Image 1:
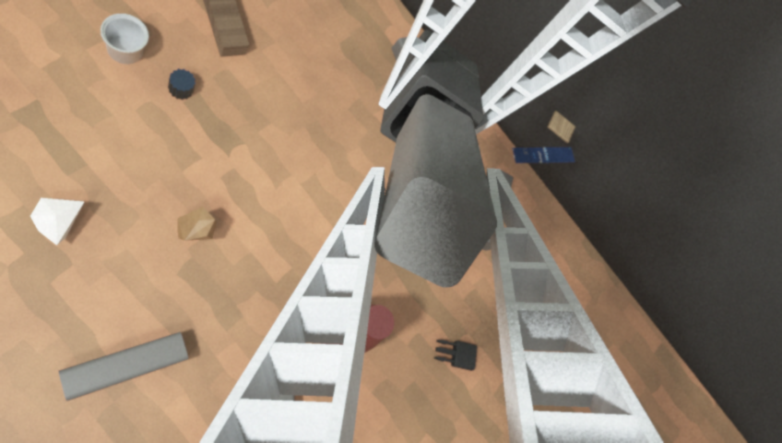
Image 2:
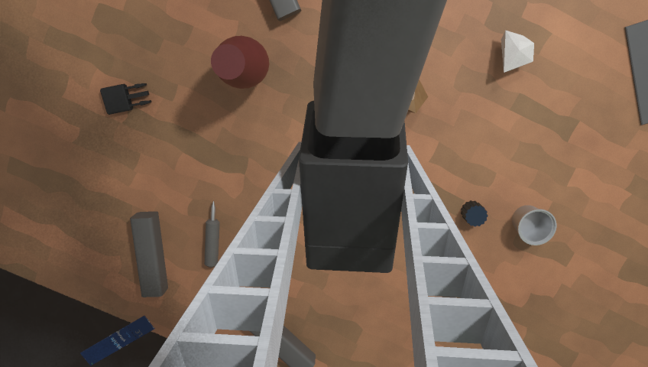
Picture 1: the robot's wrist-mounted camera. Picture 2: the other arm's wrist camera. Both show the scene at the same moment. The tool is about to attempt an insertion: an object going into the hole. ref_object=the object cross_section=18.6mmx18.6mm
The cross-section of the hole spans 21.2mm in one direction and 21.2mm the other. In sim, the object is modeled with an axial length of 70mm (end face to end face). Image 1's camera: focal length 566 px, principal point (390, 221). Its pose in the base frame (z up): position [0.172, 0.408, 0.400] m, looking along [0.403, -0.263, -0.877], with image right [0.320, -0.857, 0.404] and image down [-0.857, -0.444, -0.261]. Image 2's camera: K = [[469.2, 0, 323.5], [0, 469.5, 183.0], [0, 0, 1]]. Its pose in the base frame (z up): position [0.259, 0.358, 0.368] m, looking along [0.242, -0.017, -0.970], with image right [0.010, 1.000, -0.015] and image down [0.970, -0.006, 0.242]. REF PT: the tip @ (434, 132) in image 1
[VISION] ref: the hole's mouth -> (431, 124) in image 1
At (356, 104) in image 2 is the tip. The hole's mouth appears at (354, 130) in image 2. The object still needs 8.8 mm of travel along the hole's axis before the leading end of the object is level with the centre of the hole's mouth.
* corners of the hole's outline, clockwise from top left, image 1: (424, 80), (479, 118), (437, 165), (384, 131)
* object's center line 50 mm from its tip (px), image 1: (434, 194)
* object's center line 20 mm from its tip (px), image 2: (372, 29)
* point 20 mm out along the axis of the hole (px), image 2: (357, 53)
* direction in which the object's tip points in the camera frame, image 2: [-0.10, 0.56, 0.82]
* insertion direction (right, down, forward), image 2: [0.02, 0.71, 0.70]
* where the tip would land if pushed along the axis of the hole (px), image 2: (354, 136)
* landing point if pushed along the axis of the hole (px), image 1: (435, 119)
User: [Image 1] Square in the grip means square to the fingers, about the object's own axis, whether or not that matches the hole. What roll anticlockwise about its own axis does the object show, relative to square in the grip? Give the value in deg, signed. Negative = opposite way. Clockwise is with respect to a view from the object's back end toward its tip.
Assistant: -29
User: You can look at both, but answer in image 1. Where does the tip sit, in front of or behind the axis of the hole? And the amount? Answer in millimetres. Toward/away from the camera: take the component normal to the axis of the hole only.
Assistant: in front, 2.0 mm
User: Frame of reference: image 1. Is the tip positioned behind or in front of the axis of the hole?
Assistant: in front
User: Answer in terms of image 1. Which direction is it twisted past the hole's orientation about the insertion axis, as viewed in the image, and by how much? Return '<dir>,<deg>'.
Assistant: counterclockwise,7
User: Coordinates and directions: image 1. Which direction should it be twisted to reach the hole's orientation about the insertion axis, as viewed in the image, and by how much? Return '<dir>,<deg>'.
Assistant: clockwise,7
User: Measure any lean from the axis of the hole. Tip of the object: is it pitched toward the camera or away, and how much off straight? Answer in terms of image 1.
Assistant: Away, 13°
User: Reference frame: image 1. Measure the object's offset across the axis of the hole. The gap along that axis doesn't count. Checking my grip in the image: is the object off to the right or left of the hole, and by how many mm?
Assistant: Right, 1.1 mm
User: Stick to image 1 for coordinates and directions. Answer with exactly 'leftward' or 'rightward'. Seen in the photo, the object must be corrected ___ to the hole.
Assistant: leftward
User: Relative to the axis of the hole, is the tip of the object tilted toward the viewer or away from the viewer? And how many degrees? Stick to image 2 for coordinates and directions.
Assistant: away, 11°
